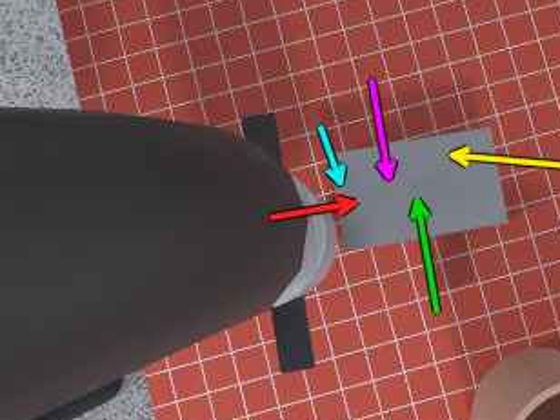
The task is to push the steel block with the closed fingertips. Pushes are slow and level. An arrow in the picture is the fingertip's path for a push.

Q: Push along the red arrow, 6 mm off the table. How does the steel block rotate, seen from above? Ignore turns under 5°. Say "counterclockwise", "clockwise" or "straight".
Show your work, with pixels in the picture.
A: The push goes from (272, 217) to (353, 203).
In the picture, it goes mostly right.
The center of mass is at (417, 191).
The push's line passes through the center of mass.
Pushing right, through the center of mass, slides it with almost no turn.
Answer: straight
